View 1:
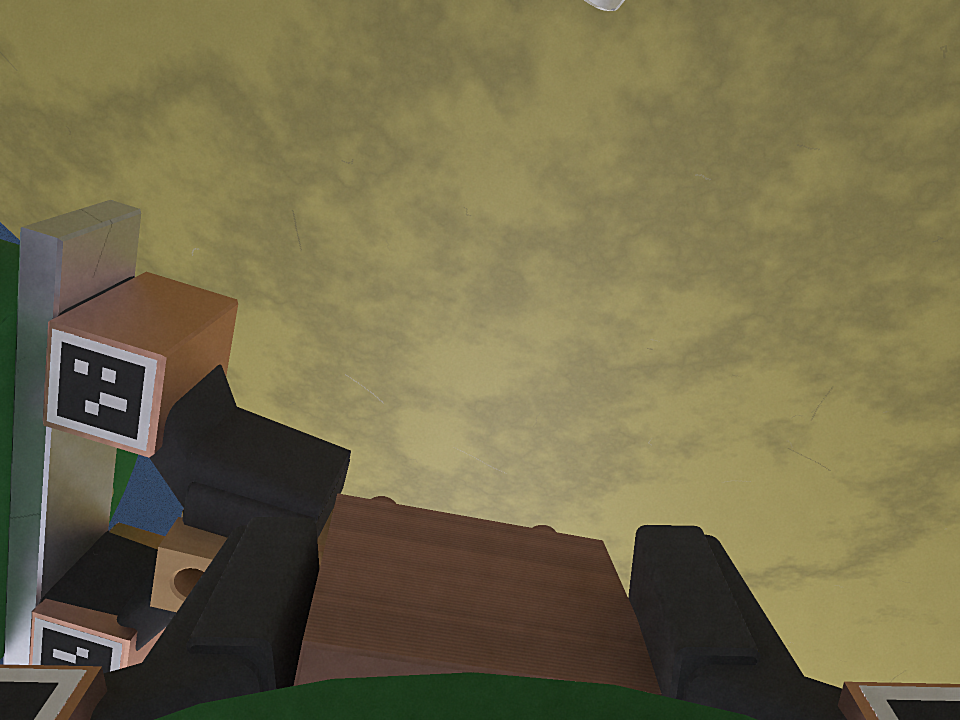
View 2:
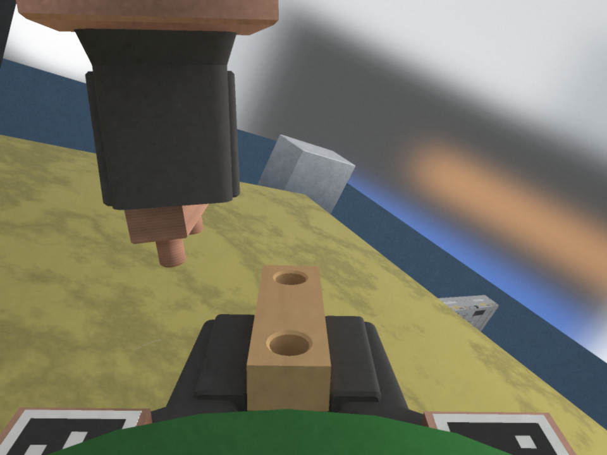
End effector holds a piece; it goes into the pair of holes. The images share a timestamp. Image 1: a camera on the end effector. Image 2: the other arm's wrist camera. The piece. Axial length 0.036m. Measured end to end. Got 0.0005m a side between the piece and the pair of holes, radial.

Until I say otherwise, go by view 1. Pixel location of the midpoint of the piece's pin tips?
(462, 524)
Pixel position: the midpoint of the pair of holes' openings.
(268, 603)
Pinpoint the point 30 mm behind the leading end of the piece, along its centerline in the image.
(476, 669)
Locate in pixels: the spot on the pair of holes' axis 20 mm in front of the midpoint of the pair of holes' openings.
(224, 712)
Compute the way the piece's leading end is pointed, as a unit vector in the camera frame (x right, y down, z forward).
[-0.07, -0.29, 0.95]
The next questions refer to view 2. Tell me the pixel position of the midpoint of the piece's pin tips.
(184, 246)
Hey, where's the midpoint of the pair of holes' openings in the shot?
(290, 305)
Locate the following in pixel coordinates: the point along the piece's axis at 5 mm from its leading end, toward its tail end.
(180, 224)
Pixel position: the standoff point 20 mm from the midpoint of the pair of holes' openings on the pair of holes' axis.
(292, 194)
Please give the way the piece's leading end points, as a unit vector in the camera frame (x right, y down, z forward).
[0.10, 0.96, 0.26]
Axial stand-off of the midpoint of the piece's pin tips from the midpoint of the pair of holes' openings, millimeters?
1.1 mm
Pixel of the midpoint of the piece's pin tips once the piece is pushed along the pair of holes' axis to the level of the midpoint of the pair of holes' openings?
(184, 251)
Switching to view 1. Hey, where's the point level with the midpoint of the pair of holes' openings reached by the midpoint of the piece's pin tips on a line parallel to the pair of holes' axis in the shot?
(462, 519)
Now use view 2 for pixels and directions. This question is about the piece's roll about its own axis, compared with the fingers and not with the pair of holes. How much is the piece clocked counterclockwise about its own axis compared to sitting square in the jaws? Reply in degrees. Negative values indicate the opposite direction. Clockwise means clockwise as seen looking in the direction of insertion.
-12
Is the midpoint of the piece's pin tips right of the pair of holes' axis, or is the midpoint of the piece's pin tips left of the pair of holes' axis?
left
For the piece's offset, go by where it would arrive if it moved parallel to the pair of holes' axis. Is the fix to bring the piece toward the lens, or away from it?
Toward the lens, 27.4 mm.
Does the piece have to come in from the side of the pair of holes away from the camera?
Yes
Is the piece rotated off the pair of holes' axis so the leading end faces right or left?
right
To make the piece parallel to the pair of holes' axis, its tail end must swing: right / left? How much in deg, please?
right, 7°
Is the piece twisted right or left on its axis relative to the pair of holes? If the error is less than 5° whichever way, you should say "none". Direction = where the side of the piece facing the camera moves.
none
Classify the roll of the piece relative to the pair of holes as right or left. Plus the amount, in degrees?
right, 2°
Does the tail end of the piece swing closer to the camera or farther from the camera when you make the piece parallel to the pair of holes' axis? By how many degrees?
closer, 4°
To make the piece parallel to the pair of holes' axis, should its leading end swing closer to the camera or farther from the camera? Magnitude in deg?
farther, 4°
